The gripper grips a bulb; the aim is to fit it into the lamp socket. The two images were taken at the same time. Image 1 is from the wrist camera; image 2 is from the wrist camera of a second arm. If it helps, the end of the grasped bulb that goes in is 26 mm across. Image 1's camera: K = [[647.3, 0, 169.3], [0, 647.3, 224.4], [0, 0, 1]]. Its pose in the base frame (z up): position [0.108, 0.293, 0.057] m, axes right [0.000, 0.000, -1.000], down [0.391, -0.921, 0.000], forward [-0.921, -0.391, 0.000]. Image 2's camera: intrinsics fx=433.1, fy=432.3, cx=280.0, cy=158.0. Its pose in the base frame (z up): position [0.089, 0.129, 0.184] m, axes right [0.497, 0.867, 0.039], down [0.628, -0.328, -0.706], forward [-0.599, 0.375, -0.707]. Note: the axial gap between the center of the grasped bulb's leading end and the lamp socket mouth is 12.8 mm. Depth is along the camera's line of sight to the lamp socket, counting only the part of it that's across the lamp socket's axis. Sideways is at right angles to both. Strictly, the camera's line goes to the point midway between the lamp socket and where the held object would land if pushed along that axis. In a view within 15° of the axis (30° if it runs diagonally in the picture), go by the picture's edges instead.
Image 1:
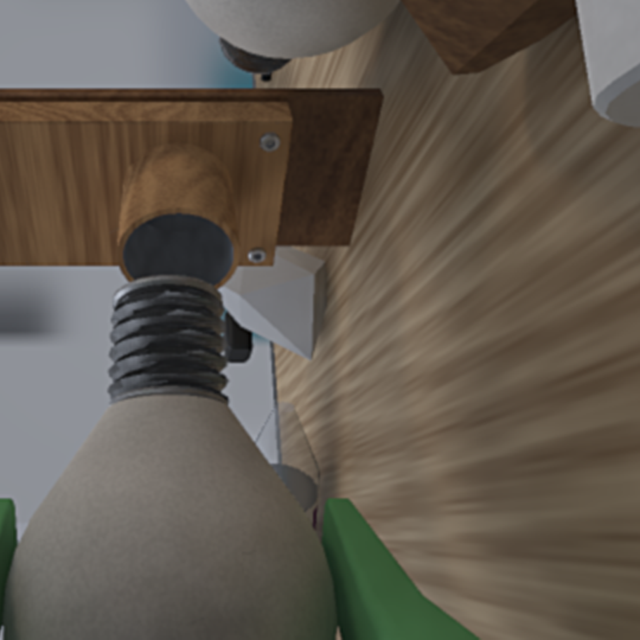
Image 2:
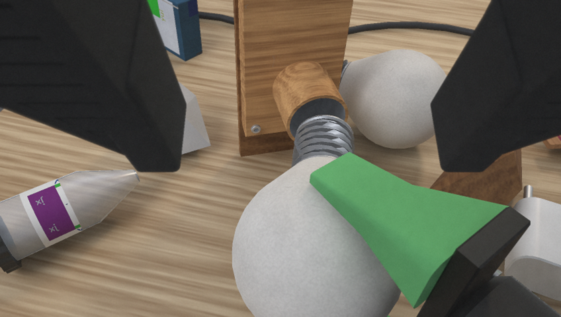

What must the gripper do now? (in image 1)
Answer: Swing the bulb's rear end 20.2 degrees towards the camera, pivoting on its leading end. Move the bulb 2.5 mm right and 1.2 mm towards the camera. Then slide it straight in.
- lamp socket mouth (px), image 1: (178, 256)
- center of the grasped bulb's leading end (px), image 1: (167, 298)
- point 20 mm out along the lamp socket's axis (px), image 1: (179, 317)
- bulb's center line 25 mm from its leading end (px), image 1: (168, 408)
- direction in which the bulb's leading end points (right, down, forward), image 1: [-0.01, -0.86, 0.52]
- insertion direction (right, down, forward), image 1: [0.00, -0.63, 0.78]
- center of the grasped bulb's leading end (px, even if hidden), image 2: (324, 136)
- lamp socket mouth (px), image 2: (317, 121)
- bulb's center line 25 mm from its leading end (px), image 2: (322, 178)
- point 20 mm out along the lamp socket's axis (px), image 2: (331, 150)
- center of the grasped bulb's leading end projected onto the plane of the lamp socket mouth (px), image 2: (315, 117)
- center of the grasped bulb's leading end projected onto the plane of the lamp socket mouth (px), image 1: (167, 260)
